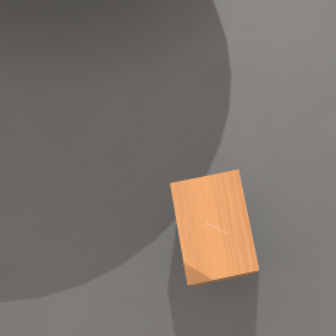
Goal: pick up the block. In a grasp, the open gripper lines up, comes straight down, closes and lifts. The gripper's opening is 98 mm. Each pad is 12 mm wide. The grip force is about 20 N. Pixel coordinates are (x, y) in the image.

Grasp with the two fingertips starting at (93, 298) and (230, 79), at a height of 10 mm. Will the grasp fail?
Yes
